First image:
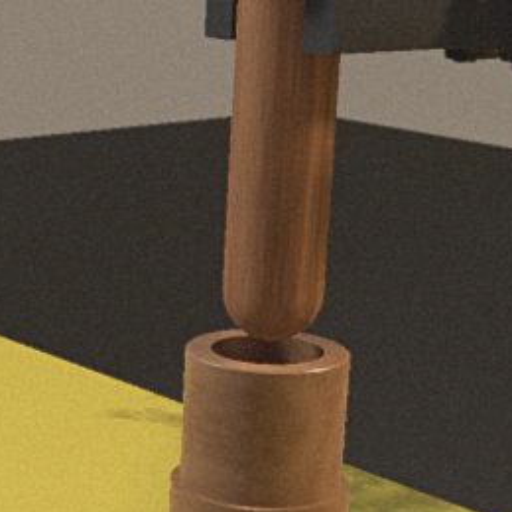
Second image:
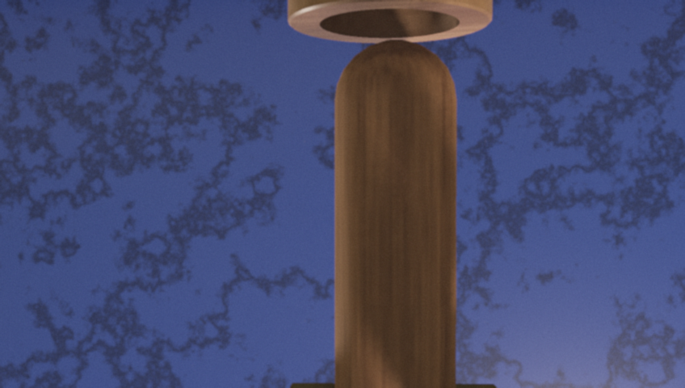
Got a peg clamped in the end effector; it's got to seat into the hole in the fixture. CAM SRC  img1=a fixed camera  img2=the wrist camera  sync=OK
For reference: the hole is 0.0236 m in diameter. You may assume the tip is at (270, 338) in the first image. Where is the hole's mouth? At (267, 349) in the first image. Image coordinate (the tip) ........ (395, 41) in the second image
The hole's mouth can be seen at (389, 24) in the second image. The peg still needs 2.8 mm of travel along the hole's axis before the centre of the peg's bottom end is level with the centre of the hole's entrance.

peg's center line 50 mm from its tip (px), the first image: (285, 95)
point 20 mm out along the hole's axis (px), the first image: (273, 255)
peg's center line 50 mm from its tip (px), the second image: (395, 335)
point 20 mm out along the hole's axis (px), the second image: (388, 143)
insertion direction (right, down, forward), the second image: [0.00, -1.00, -0.02]
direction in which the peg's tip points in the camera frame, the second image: [0.00, -1.00, -0.02]
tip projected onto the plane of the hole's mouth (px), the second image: (395, 25)
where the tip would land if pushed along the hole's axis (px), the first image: (269, 351)
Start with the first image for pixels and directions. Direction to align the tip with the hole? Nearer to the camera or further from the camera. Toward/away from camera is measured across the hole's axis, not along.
further
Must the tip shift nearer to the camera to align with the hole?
no
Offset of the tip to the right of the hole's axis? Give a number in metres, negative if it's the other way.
0.0004
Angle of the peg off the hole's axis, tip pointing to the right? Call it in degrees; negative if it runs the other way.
0
